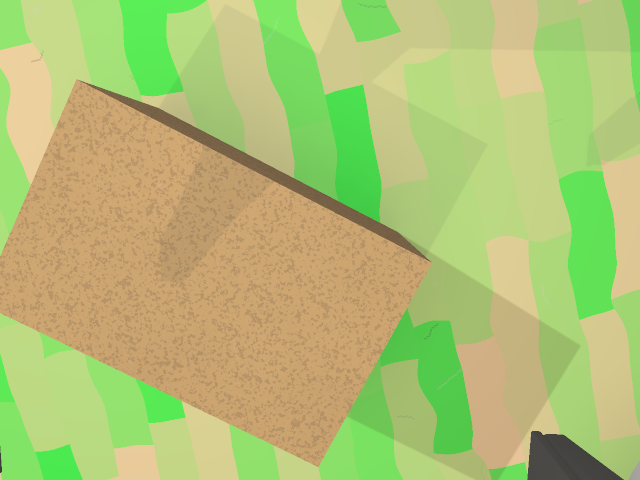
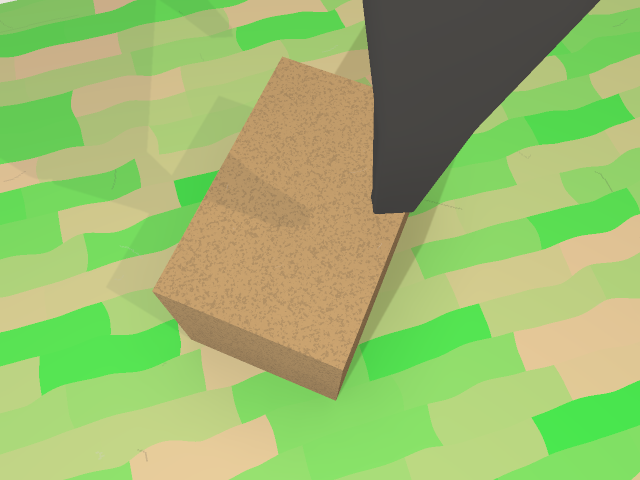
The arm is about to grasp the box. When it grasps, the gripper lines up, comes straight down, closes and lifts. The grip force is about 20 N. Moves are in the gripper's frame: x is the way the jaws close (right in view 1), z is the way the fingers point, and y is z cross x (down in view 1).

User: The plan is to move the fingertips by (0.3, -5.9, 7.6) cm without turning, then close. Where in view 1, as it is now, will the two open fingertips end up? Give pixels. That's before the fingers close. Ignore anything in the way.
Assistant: (149, 136) and (454, 141)

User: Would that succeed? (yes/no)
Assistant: no

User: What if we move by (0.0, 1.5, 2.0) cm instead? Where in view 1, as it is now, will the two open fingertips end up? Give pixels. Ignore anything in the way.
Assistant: (62, 458) and (487, 467)

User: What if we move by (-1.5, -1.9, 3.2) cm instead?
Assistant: (17, 295) and (417, 303)
